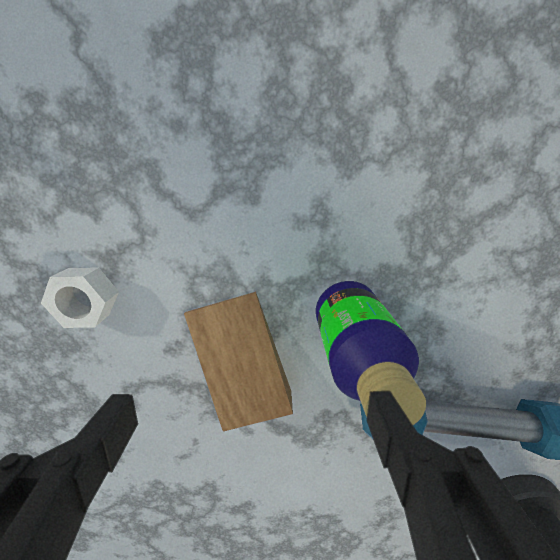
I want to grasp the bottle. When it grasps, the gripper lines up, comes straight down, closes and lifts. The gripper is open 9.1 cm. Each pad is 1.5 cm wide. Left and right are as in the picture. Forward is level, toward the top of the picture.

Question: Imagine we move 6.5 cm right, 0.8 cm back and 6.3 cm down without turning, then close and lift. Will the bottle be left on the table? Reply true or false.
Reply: false
